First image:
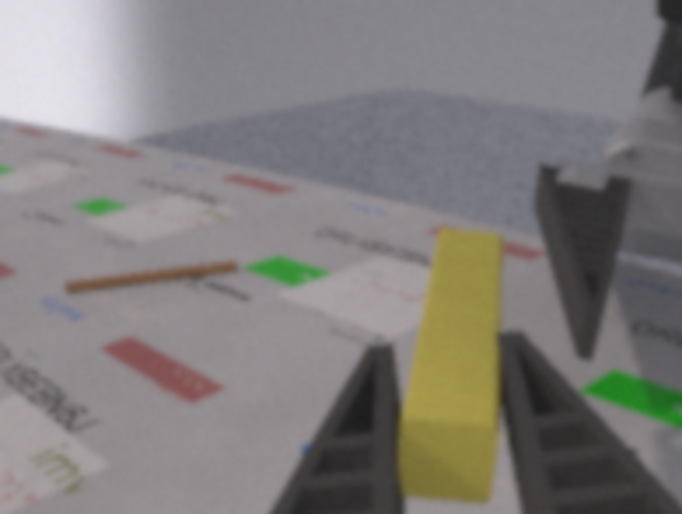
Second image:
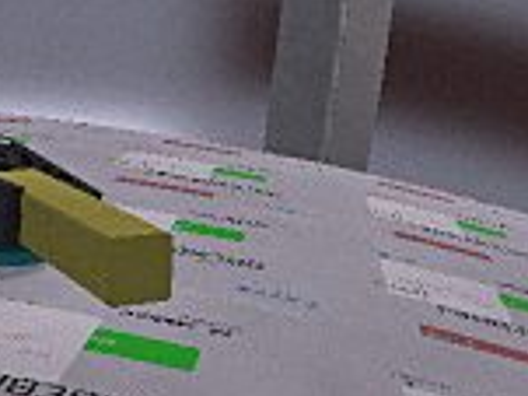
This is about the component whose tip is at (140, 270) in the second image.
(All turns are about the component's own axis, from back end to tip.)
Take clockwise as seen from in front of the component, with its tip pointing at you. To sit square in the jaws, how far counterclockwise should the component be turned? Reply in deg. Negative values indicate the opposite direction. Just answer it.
-10
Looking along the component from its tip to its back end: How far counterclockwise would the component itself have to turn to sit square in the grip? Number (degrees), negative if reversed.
-10
